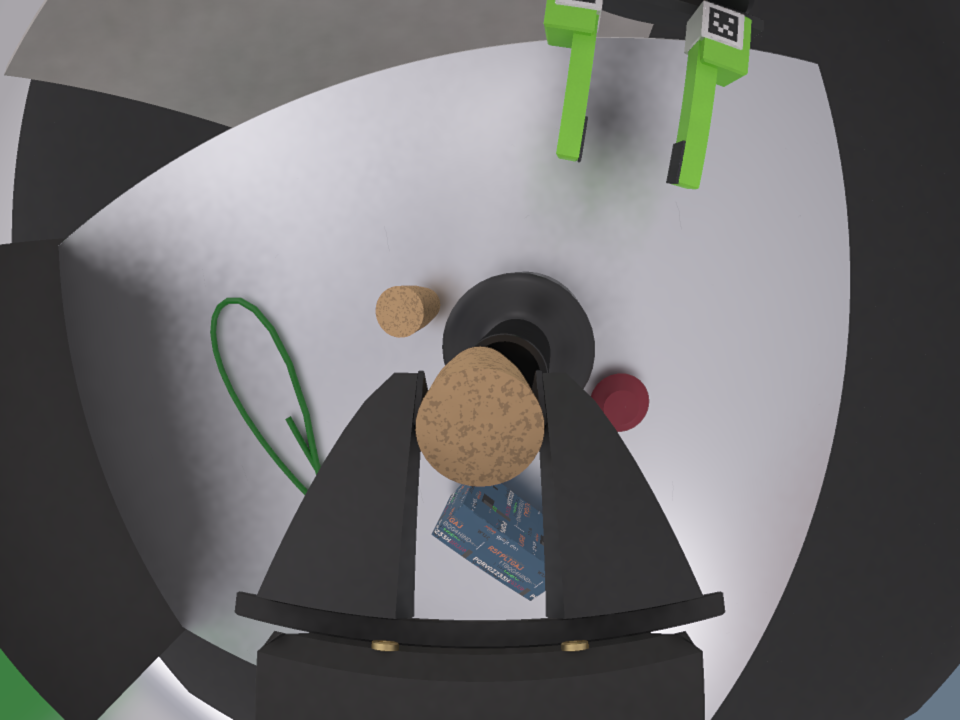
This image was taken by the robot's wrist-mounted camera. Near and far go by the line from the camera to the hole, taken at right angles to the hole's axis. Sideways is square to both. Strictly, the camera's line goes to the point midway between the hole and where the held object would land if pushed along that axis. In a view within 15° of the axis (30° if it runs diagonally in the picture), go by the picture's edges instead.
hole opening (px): (504, 376)
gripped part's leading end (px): (480, 379)
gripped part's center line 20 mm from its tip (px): (480, 398)
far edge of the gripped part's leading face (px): (464, 407)
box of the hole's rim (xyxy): [469, 341, 540, 410]
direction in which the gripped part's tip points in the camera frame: [0.00, -0.22, 0.98]
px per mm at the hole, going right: 2.5
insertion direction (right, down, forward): [0.19, -0.23, 0.95]
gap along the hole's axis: 24.8 mm
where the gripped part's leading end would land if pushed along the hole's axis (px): (492, 362)
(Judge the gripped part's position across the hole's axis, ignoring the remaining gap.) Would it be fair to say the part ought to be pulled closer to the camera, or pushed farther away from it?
pushed
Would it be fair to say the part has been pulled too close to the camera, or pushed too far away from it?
pulled
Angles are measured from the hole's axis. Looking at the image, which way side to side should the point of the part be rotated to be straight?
Right
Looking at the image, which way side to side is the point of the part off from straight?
Left
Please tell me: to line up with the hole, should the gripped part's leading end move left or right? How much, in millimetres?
7.2 mm right
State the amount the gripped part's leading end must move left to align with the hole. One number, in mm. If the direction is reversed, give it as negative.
-7.2
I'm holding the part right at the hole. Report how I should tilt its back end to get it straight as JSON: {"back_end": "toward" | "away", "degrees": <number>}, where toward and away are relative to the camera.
{"back_end": "away", "degrees": 6}
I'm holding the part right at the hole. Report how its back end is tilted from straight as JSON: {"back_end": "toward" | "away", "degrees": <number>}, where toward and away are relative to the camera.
{"back_end": "toward", "degrees": 6}
